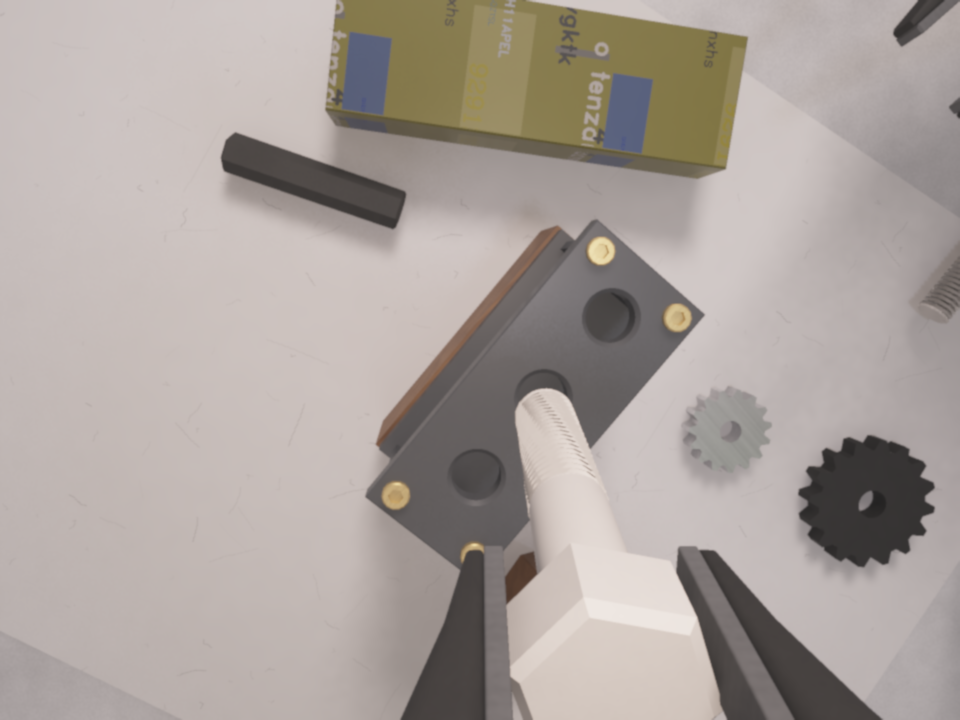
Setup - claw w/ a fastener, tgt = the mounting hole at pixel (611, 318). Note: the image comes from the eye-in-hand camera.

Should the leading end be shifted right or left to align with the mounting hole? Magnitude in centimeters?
Right, 2.17 cm

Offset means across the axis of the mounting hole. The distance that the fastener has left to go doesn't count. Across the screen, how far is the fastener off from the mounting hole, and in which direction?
21.7 mm to the left

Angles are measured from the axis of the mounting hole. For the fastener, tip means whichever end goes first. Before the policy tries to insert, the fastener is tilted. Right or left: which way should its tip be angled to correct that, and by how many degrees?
Left, 4 degrees

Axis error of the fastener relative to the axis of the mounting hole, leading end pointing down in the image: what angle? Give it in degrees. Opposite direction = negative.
-8

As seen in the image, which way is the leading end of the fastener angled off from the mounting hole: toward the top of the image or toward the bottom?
top

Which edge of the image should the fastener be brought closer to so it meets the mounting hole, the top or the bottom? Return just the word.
top

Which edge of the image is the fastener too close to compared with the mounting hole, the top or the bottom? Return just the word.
bottom
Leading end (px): (544, 415)
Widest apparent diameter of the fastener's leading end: 58 px
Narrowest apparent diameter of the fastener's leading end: 54 px

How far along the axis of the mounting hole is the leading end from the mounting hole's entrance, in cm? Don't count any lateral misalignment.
Can't tell exactly when looking along the axis: about 3.10 to 5.00 cm. A side view would settle it.
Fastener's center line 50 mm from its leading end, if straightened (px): (604, 493)
